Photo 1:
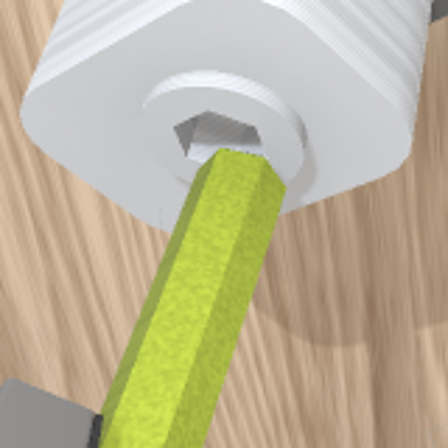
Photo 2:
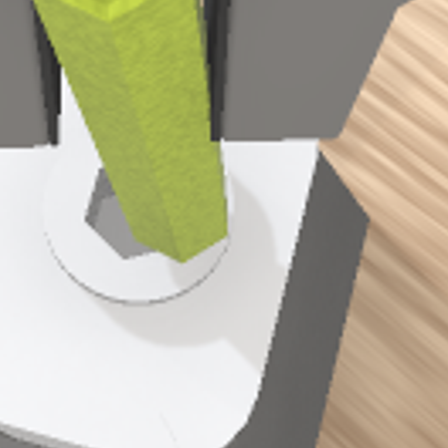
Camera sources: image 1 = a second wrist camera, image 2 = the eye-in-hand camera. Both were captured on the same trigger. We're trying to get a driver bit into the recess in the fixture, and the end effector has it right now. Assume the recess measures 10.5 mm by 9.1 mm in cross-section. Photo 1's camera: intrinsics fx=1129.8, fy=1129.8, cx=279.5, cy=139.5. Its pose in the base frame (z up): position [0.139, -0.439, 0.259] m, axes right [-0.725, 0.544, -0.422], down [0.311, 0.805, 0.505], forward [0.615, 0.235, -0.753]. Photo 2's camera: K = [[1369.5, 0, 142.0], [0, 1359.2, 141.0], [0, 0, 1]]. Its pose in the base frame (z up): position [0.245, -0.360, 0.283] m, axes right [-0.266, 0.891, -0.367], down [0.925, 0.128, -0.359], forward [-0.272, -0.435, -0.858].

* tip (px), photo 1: (243, 174)
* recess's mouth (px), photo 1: (220, 142)
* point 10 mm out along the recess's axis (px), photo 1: (199, 220)
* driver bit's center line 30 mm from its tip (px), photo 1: (152, 424)
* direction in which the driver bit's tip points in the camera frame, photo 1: [0.25, -0.72, 0.65]
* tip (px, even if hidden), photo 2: (180, 213)
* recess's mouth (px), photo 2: (138, 206)
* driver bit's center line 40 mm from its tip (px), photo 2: (139, 56)
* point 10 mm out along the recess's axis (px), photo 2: (138, 179)
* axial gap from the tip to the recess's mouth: 2 mm
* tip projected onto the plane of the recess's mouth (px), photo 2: (180, 217)
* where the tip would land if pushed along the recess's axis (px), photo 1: (246, 163)
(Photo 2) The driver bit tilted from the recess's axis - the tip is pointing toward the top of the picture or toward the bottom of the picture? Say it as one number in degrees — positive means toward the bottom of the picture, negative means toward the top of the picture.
1
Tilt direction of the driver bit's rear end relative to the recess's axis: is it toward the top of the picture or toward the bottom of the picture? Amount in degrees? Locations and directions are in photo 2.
up, 1 degree
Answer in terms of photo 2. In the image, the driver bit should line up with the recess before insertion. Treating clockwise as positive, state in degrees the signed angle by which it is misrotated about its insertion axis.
-17°
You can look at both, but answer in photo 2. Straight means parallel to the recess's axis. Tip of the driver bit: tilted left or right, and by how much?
Right by 5°
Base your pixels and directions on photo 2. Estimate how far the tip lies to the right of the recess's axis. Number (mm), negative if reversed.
4
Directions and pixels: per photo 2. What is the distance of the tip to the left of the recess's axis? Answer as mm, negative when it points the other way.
-4
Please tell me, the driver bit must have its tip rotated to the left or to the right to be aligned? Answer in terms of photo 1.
To the left.
